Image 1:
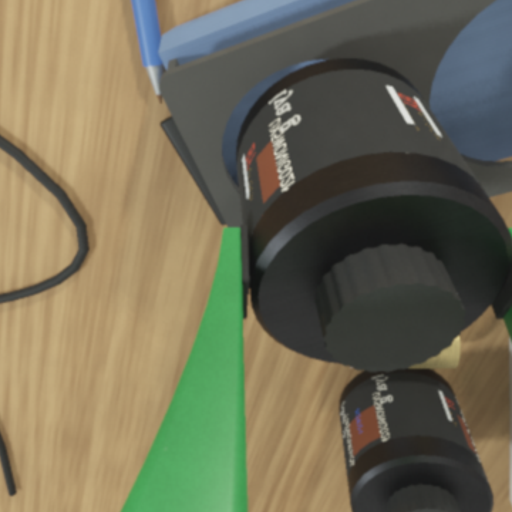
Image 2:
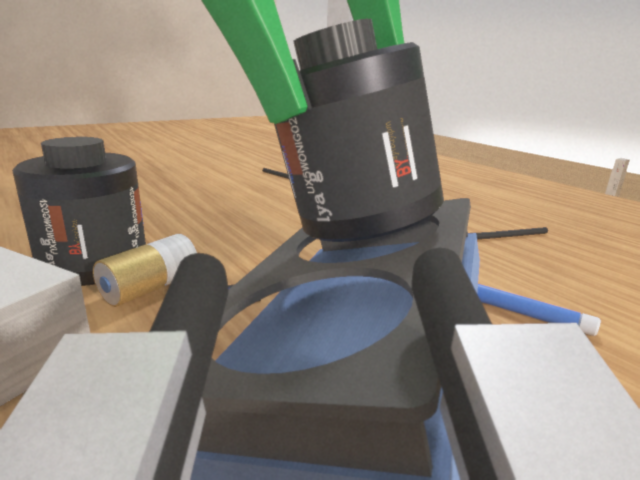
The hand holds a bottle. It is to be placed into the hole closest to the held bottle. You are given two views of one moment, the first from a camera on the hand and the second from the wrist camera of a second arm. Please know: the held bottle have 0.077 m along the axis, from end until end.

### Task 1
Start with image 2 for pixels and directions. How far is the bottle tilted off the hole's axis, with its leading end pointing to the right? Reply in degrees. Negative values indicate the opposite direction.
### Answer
0.6
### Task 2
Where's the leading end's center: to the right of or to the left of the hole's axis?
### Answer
right
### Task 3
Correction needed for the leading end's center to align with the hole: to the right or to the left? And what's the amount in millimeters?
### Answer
4.6 mm left
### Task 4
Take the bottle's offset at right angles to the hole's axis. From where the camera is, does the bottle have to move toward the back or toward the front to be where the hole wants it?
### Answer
back
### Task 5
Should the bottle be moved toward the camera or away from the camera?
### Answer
away from the camera
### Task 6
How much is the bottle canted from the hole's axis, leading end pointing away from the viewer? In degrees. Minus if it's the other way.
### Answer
2.4
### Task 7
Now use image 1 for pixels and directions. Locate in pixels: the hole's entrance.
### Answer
(316, 149)
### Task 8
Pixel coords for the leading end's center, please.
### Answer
(330, 147)
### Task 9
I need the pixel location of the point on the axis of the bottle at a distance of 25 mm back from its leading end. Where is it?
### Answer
(345, 192)
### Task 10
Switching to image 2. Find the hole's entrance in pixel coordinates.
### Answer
(365, 234)
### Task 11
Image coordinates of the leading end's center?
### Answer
(372, 215)
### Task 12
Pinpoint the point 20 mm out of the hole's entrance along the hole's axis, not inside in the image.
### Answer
(357, 193)
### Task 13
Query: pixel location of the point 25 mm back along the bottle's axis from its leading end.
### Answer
(360, 160)
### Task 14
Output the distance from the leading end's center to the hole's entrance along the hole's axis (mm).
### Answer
10.2
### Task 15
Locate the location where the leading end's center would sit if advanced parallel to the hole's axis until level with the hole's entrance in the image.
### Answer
(376, 236)
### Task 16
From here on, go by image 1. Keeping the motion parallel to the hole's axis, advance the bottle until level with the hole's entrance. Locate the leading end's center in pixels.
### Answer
(325, 130)
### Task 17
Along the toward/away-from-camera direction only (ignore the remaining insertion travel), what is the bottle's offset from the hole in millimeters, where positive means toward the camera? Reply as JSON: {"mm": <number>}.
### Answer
{"mm": 6.7}
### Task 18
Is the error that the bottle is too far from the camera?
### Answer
No
